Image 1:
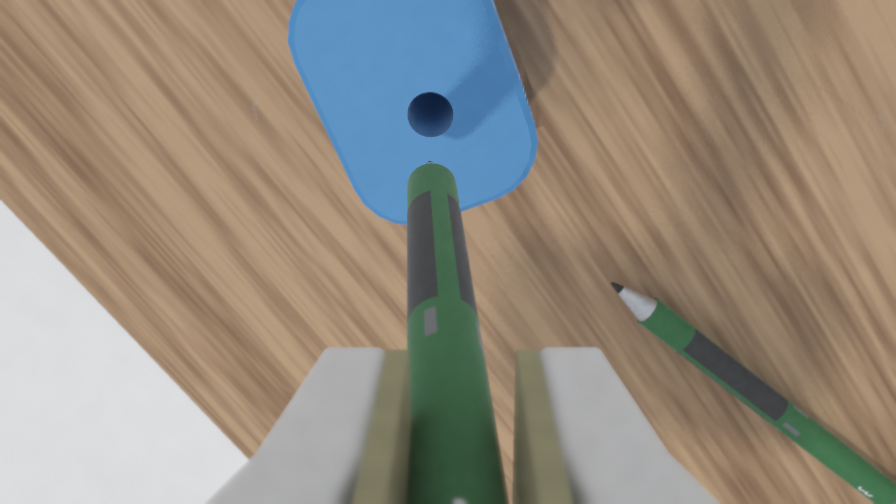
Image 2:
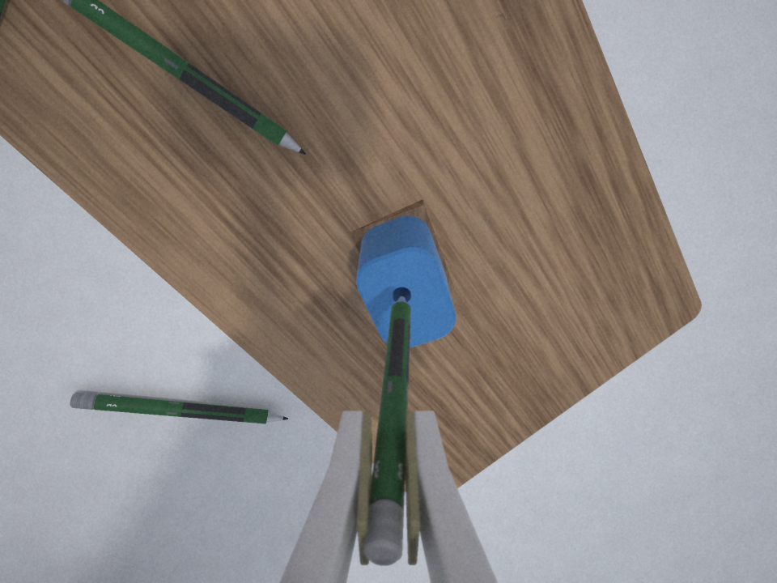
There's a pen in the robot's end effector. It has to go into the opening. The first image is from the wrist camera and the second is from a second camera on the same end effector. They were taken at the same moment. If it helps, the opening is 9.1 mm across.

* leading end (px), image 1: (429, 162)
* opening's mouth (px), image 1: (430, 114)
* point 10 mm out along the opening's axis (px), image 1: (428, 129)
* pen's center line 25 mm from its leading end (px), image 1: (433, 213)
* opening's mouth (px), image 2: (401, 295)
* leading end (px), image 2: (402, 295)
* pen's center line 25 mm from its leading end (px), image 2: (399, 325)
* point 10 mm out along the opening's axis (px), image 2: (402, 306)
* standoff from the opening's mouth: 11.0 mm
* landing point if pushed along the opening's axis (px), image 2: (401, 283)
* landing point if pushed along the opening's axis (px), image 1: (431, 145)

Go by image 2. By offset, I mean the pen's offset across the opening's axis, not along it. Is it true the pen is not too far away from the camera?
Yes

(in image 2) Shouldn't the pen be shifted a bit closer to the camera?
No

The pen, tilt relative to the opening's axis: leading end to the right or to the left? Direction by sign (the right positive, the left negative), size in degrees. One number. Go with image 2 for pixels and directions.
4

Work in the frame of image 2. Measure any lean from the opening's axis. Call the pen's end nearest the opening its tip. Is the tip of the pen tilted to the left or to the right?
The tip is tilted to the right.

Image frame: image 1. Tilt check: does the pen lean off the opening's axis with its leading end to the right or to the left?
left

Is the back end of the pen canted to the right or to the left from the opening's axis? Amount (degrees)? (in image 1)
right, 4°
